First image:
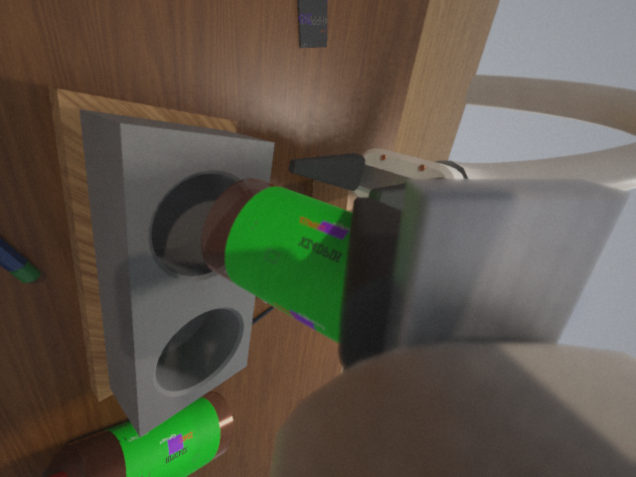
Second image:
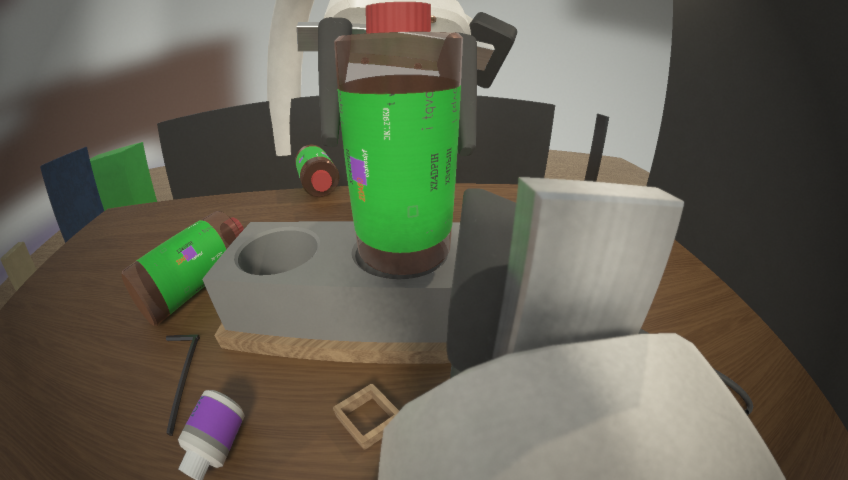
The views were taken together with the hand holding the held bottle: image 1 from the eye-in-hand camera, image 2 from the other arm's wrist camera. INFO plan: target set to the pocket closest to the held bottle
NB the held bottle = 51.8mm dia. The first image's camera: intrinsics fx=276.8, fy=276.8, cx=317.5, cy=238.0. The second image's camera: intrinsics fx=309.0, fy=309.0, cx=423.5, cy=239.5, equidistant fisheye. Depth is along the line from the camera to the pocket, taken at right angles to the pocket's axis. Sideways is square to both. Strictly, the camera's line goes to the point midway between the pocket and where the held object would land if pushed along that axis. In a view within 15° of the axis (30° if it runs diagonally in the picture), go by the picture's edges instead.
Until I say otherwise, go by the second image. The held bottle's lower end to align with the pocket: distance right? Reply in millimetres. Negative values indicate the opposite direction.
-2.6
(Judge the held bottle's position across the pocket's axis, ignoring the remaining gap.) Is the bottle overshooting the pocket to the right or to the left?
right
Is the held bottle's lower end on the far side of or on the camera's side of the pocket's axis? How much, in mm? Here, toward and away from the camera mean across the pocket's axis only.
Camera's side, 10.6 mm
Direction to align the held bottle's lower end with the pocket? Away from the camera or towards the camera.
Away
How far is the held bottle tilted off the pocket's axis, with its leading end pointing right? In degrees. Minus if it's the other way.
2
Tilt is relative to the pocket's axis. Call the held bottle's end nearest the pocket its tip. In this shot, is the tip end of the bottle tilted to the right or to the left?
It's tilted to the right.
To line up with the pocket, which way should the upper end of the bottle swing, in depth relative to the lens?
Away from the lens
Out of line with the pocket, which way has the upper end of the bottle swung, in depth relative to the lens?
Toward the lens
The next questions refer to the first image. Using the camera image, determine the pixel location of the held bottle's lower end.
[240, 226]
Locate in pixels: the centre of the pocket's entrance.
[211, 228]
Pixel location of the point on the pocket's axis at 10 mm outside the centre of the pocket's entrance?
[222, 235]
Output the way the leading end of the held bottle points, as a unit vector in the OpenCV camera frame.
[-0.85, -0.35, 0.39]
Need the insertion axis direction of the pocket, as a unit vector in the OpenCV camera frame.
[-0.78, -0.36, 0.52]
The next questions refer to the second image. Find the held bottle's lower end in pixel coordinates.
[404, 244]
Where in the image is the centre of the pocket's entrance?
[399, 249]
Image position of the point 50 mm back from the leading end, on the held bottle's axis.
[401, 162]
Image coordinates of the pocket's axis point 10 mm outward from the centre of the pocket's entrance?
[399, 235]
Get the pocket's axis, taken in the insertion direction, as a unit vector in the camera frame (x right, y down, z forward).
[-0.03, 0.86, 0.50]
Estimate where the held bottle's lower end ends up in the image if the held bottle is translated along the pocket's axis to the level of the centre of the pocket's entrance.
[404, 259]
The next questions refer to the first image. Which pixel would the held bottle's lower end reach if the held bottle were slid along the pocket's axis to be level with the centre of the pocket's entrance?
[229, 220]
